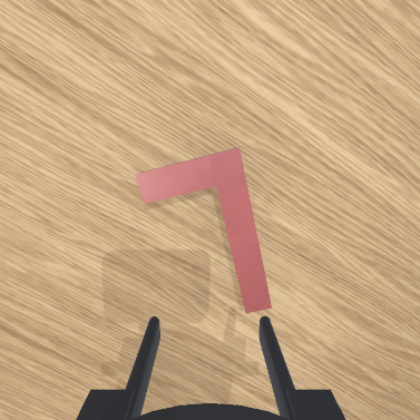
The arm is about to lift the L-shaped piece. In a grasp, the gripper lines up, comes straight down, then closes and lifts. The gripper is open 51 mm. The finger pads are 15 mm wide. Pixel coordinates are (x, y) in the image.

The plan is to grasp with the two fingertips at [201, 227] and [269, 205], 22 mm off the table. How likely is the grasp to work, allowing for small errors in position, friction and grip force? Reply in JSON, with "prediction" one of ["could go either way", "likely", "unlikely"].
{"prediction": "likely"}
